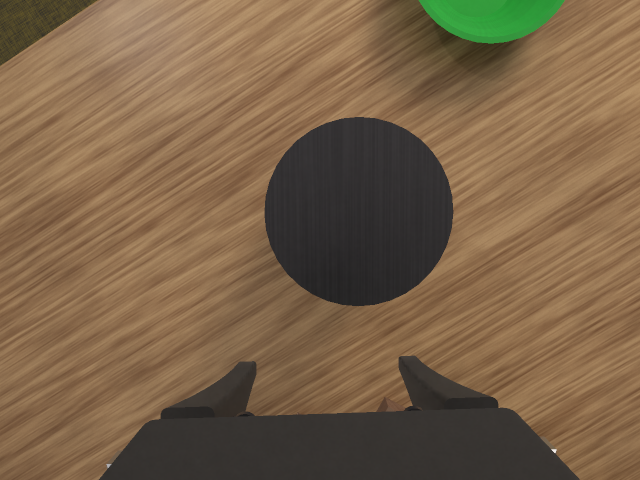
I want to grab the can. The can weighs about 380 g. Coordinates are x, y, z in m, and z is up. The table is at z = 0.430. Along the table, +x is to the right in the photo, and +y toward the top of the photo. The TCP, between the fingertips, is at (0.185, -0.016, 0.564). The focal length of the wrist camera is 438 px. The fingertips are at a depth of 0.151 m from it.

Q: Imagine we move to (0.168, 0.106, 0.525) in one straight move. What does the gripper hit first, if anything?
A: The can

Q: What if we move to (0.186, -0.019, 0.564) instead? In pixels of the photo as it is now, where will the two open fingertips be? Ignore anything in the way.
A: (258, 377) and (400, 372)

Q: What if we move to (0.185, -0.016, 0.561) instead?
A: (257, 364) and (396, 359)

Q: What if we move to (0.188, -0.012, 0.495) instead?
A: (283, 310) and (380, 307)

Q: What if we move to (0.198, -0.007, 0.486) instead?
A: (304, 296) and (397, 293)

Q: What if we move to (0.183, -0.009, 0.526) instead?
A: (265, 319) and (378, 315)

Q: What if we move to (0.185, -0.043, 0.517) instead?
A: (272, 387) and (379, 383)

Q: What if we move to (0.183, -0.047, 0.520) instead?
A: (267, 398) and (376, 395)

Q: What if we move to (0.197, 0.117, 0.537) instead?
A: (294, 5) and (422, 0)
